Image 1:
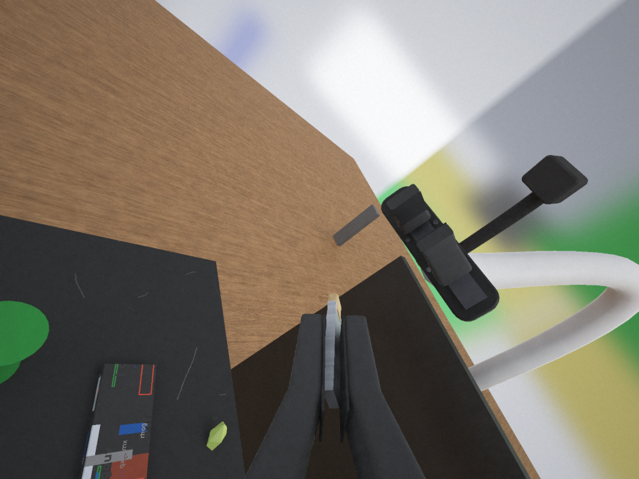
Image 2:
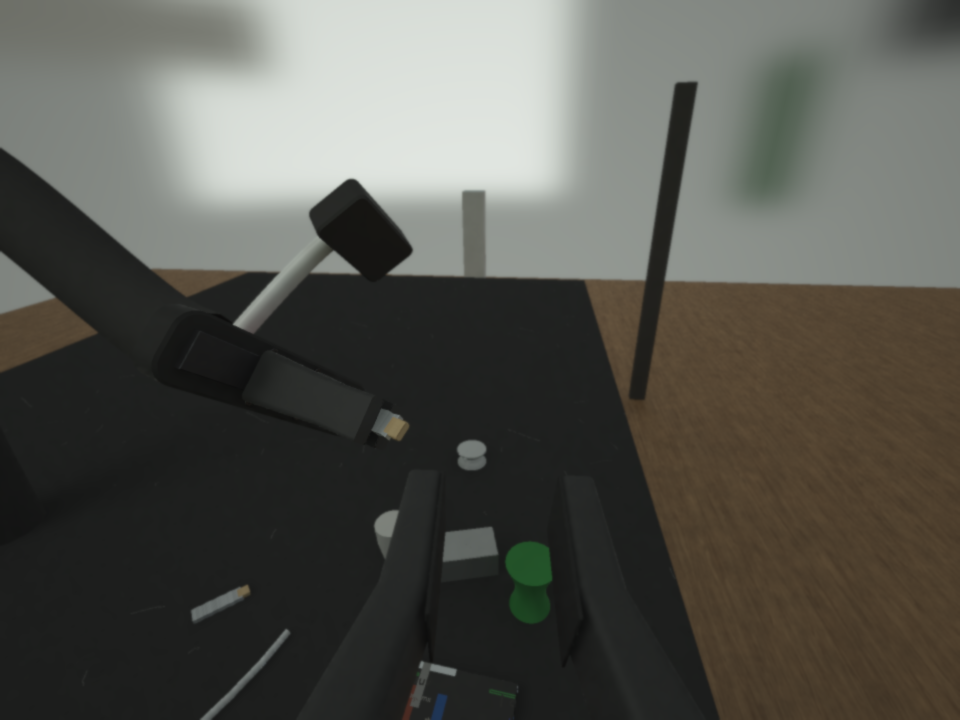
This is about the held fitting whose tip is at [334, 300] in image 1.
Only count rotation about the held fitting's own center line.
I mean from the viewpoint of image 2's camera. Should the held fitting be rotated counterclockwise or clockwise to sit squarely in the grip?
counterclockwise
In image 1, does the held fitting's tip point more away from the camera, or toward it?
away
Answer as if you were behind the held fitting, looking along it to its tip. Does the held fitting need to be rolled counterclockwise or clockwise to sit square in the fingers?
clockwise
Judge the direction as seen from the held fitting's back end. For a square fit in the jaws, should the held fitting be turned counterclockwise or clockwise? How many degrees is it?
14 deg clockwise
